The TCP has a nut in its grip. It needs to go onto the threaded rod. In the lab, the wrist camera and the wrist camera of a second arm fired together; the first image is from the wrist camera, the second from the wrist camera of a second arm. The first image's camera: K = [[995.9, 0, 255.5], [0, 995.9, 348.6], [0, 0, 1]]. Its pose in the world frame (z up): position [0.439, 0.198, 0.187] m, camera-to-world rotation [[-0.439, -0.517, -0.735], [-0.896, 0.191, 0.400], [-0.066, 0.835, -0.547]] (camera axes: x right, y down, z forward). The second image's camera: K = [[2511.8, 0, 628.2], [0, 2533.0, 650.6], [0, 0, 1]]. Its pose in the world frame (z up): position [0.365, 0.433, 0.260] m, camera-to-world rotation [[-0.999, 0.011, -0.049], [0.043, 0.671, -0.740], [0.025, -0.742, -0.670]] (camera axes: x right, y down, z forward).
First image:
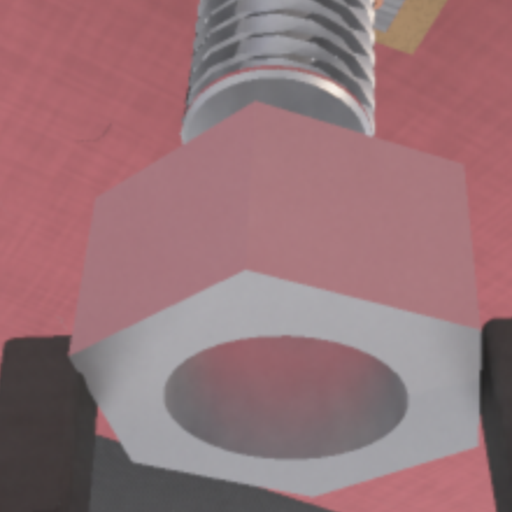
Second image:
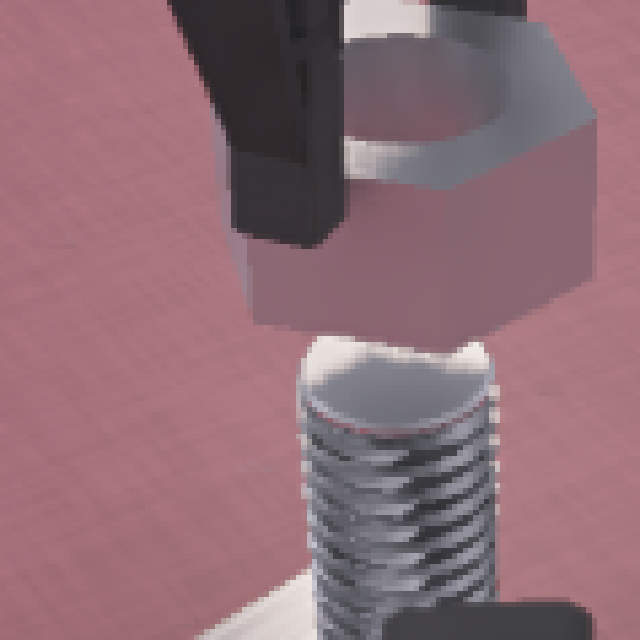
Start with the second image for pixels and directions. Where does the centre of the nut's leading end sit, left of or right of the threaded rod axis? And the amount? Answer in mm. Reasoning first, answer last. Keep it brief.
Leading end at (404, 250), threaded rod at (396, 367)
Gap along the axis ≈ 12.3 mm
Pushed straight on, it lands at (408, 357)
Its miss has a component of 12.7 px right
Scale that way ≈ 10.26 px/mm
Offset = 12.7 / 10.26 = 1.2 mm
=> 1.2 mm right
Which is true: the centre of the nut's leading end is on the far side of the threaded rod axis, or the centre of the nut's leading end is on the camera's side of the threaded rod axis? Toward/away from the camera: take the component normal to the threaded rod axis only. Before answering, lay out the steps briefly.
The second image: leading end at (404, 250), threaded rod at (396, 367)
The first image: leading end at (289, 246), threaded rod at (276, 147)
Let g be the gap along the axis, d the offset away from the second image's camera, and s the offset to the right in the second image
s ≈ 1.2 mm
In the second image it looks 10.9 mm out along the axis: 0.81 g + 0.58 d = 10.9
In the first image it looks 9.0 mm out along the axis: 0.71 g - 0.36 d + 0.6 s = 9.0
Solving: g = 12.4 mm, d = 1.5 mm
=> far side
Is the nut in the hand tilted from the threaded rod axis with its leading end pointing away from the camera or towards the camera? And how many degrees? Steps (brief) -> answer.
If it were straight, the nut would be seen about 57° from end-on
It's seen about 58° from end-on
Its rear end leans 58 - 57 = 1° away from the camera, so its leading end points towards the camera
=> 1° towards
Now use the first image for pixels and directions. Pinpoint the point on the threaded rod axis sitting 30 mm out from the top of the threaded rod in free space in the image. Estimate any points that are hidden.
(257, 407)
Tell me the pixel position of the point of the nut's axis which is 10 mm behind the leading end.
(287, 335)
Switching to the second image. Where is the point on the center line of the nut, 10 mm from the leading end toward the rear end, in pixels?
(401, 156)
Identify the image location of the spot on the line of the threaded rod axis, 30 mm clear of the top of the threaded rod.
(383, 91)
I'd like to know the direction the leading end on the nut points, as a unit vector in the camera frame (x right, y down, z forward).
[-0.03, 0.76, 0.65]
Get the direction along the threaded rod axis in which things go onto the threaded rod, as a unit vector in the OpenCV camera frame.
[-0.02, 0.74, 0.67]
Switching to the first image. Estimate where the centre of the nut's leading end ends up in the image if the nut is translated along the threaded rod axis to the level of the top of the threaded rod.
(295, 151)
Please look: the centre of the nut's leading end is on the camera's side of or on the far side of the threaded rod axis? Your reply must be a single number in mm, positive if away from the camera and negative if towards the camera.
+0.3
